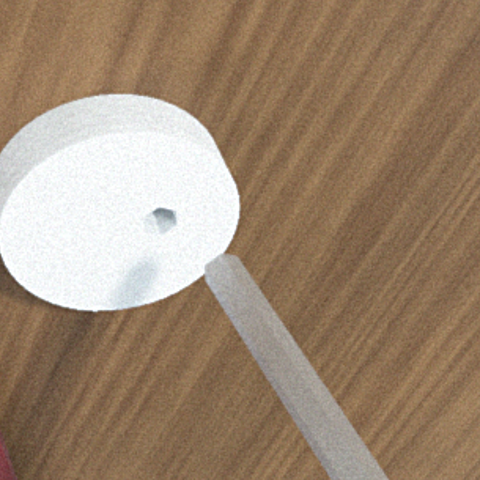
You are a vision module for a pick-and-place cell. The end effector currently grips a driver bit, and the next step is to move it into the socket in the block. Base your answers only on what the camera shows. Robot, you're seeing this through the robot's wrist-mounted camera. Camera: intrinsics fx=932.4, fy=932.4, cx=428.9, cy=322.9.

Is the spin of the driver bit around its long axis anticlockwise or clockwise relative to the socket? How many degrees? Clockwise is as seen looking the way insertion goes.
0.0 degrees
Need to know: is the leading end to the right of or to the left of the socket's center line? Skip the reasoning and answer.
Right
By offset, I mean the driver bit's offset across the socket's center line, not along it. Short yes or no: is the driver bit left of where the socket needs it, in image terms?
No
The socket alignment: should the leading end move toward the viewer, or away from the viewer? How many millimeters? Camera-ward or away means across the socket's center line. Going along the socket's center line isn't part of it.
3 mm away
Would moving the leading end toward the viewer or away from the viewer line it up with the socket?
Away
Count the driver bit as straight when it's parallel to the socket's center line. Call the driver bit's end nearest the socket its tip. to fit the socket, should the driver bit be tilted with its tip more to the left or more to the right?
right
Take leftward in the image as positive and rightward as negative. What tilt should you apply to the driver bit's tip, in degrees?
-6.7°
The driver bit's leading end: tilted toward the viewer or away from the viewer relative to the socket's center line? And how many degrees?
1.9 degrees away
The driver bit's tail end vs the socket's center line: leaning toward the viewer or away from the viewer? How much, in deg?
1.9 degrees toward
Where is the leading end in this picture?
[220, 266]
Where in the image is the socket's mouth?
[160, 221]
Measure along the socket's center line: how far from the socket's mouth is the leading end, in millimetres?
16 mm
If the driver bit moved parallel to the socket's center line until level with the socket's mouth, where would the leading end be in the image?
[189, 196]
